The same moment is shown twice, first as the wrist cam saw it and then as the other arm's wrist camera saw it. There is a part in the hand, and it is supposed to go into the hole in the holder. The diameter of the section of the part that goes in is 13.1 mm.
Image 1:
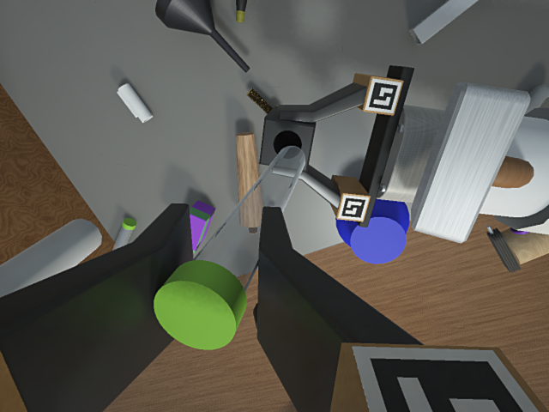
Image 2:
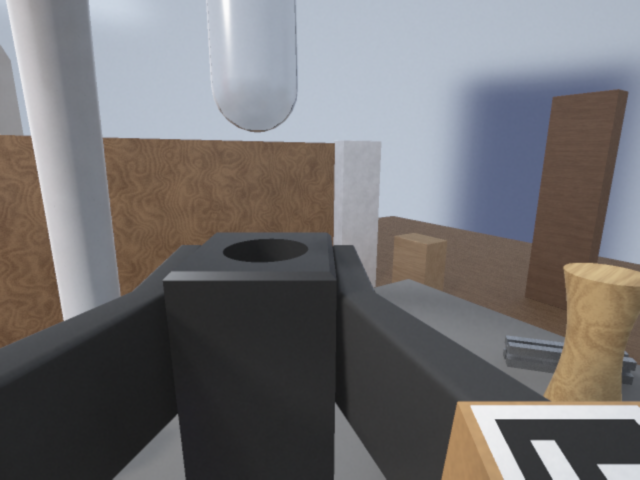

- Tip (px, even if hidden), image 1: (293, 156)
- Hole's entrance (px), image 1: (287, 144)
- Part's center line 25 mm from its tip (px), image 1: (283, 172)
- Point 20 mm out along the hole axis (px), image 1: (284, 154)
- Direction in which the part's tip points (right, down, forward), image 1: [0.22, -0.41, 0.89]
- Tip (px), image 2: (257, 131)
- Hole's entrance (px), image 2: (266, 249)
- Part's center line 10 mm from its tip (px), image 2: (254, 63)
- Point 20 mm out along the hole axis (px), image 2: (261, 135)
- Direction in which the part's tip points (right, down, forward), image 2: [0.01, 0.99, 0.16]
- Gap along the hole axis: 20.6 mm
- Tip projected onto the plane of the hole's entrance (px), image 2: (262, 257)
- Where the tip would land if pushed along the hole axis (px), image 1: (296, 146)
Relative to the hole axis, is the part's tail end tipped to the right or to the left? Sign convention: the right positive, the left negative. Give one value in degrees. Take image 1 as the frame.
-5.7
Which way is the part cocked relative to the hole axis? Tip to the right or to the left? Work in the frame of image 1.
Right
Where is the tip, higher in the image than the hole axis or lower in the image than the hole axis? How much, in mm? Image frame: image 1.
0.6 mm lower
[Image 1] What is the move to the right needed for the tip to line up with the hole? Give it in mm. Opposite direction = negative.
-4.7
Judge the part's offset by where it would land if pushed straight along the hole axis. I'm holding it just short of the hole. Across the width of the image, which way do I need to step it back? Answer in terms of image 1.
To the left.
